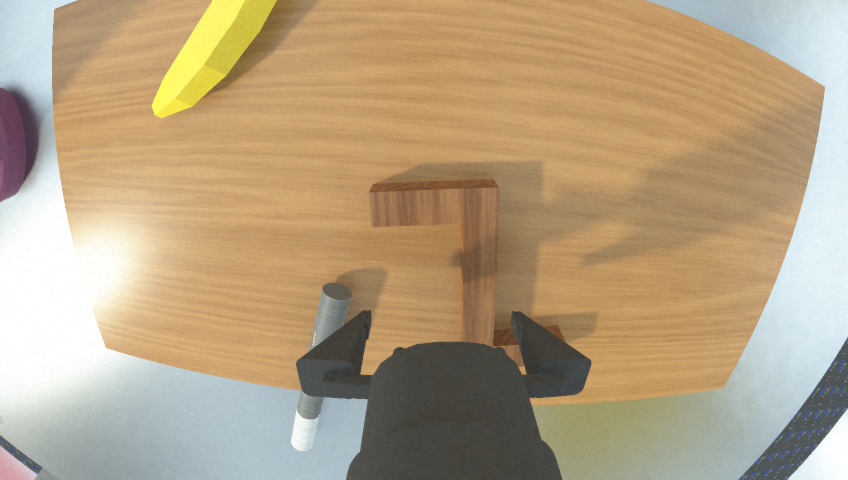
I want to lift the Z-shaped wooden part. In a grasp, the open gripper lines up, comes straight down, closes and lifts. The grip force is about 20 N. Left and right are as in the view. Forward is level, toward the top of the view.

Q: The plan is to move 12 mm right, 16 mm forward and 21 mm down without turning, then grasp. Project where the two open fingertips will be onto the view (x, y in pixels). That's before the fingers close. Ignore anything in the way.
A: [397, 267] and [528, 268]

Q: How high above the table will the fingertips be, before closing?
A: 7 mm

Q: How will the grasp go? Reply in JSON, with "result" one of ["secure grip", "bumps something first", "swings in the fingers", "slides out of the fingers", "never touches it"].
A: {"result": "secure grip"}

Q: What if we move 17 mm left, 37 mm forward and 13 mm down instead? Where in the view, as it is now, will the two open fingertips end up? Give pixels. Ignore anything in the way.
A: [334, 235] and [477, 236]
